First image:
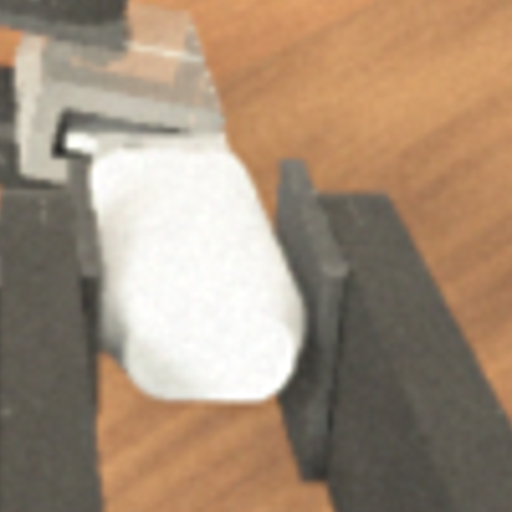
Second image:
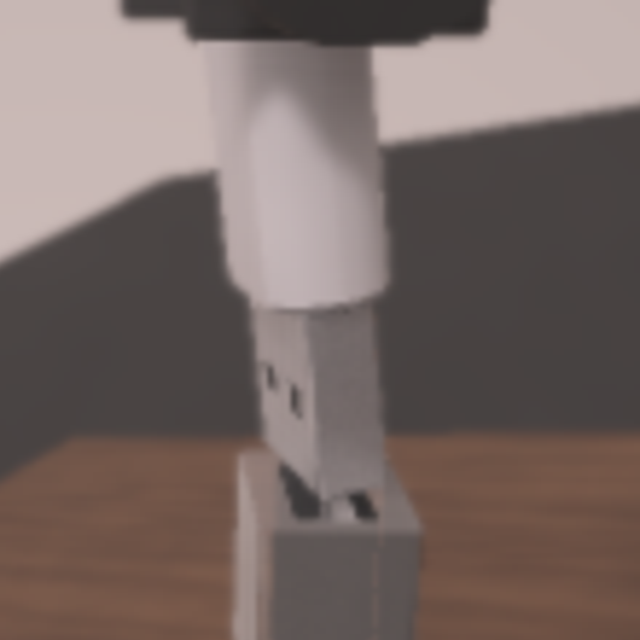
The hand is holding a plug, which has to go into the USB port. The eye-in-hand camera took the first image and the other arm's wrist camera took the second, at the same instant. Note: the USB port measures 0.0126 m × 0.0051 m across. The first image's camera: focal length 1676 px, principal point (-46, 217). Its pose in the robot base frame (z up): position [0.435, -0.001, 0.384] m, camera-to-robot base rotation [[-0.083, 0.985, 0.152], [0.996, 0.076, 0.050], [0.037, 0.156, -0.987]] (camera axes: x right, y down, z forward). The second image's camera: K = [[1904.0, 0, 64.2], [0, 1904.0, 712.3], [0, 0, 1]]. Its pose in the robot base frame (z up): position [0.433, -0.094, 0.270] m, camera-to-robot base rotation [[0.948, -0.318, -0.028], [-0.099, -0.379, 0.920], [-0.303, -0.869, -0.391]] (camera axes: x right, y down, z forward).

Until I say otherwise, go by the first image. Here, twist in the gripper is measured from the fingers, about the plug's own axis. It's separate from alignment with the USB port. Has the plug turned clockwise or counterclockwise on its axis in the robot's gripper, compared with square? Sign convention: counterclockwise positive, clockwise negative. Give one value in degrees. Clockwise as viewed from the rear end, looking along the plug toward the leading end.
0

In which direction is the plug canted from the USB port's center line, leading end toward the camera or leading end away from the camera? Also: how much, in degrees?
away, 9°

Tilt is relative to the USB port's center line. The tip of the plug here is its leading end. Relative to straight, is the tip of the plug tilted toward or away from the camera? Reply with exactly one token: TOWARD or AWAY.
AWAY

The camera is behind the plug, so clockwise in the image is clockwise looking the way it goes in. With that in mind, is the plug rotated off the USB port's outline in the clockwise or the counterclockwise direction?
It's rotated off in the counterclockwise direction.

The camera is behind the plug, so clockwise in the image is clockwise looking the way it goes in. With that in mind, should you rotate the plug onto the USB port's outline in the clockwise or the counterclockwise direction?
Rotate it in the clockwise direction.

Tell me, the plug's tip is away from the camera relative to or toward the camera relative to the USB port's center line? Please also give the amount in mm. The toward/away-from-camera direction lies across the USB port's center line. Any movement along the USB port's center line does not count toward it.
away, 2 mm

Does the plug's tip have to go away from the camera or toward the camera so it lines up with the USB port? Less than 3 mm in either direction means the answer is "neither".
neither

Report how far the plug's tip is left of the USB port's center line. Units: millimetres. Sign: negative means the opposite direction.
-3

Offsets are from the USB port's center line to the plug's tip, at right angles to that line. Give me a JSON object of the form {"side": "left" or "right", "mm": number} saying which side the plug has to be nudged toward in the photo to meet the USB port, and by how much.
{"side": "left", "mm": 3}
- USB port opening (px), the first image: (121, 145)
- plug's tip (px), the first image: (158, 157)
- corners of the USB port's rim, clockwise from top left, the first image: (61, 106), (194, 133), (180, 182), (49, 156)
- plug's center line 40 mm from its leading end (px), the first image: (195, 305)
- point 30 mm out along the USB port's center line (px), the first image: (150, 302)
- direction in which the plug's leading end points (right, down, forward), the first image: [0.05, -0.29, 0.95]
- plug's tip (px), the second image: (324, 464)
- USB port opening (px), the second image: (326, 490)
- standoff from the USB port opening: 1 mm
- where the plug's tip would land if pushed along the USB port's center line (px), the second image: (324, 474)
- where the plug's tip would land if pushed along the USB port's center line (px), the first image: (158, 154)
